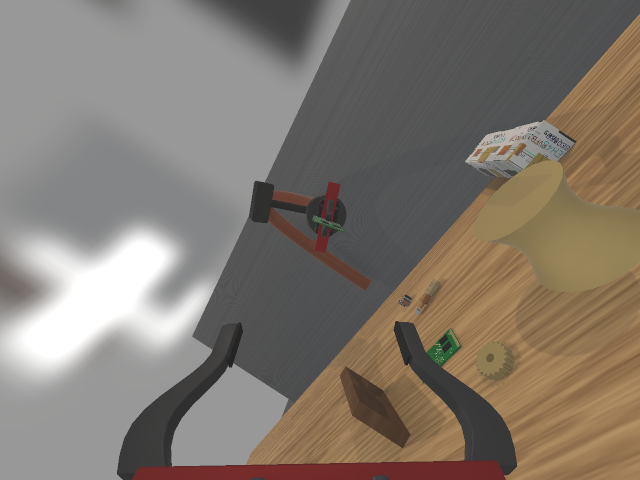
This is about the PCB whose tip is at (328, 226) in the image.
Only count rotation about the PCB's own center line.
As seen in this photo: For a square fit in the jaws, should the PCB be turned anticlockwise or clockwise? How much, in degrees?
Anticlockwise, 8 deg
